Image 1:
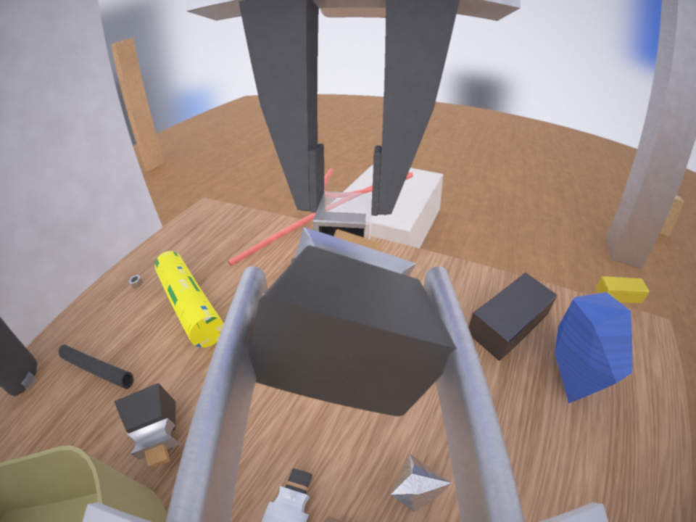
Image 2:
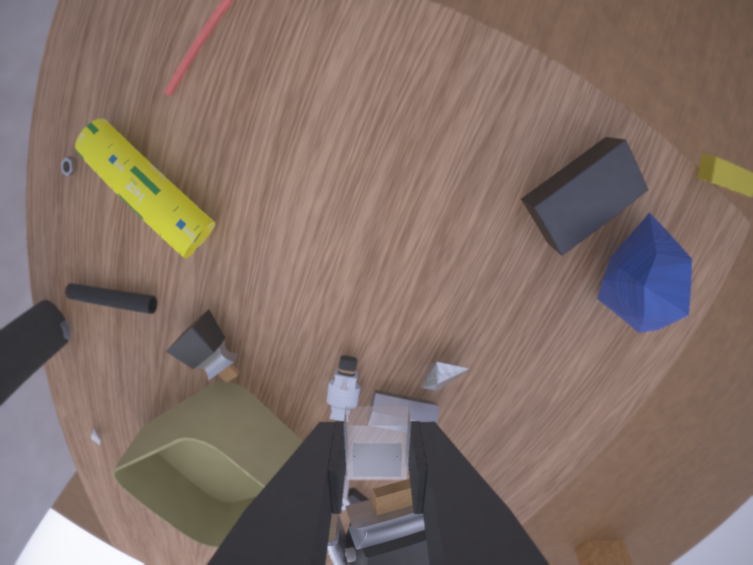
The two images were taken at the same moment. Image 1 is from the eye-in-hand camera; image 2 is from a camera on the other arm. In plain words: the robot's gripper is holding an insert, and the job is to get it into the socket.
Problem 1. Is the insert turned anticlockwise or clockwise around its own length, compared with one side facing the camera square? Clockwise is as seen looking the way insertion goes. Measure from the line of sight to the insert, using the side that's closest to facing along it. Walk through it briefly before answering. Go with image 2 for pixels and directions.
Across its tip, its midline runs from (374, 493) to (413, 482)
Square to the camera, that would run from (373, 487) to (414, 487)
So it's rolled about 20° clockwise
Answer: Clockwise
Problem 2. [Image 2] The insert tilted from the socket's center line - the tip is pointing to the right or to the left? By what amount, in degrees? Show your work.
Tip at (394, 487)
30 mm back along its center line: (394, 534)
If it were straight, that would be at (391, 533)
The difference has a component of 2.6 px to the right
At about 2.61 px/mm, that's 2.6 / 2.61 = 1.0 mm
Its rear end leans asin(1.0 / 30) = 2° that way, so its tip points to the left
Answer: 2 degrees left
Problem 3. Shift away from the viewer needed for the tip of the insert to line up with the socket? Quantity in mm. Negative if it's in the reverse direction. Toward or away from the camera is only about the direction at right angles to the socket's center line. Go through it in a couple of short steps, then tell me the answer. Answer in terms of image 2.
Image 2: tip at (394, 487), socket at (377, 470)
Image 1: tip at (356, 241), socket at (341, 233)
Let g be the gap along the axis, d the offset away from image 2's camera, and s the offset to the right in image 2
s ≈ 5.7 mm
In image 2 it looks 5.9 mm out along the axis: 0.66 g - 0.75 d + 0.03 s = 5.9
In image 1 it looks 1.3 mm out along the axis: 0.52 g + 0.83 d - 0.21 s = 1.3
Solving: g = 7.1 mm, d = -1.4 mm
Answer: 1.4
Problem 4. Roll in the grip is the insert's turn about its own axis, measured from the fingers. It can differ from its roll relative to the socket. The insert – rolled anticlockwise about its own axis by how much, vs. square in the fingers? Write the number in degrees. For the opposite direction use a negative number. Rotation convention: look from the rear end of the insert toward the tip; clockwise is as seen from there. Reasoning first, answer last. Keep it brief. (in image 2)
Across its tip, its midline runs from (374, 493) to (413, 482)
Square in the fingers, that would run from (373, 488) to (414, 486)
So it's rolled about 18° clockwise
Answer: -18
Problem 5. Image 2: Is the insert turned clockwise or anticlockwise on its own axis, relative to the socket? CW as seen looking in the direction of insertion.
Clockwise
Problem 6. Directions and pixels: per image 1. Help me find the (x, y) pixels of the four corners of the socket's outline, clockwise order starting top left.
(318, 225), (364, 228), (363, 241), (319, 238)
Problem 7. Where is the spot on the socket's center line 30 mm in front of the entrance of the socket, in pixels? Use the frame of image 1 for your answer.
(326, 293)
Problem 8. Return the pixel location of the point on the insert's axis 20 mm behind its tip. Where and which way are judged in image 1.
(352, 282)
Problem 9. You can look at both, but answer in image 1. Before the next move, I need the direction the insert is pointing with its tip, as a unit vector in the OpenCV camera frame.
[0.08, -0.57, 0.82]
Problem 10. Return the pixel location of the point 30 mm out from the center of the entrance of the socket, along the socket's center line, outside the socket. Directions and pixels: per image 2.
(376, 520)
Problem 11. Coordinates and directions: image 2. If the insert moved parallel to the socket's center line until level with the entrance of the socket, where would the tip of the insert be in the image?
(394, 474)
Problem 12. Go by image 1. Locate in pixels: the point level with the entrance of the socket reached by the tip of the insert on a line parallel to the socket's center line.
(358, 230)
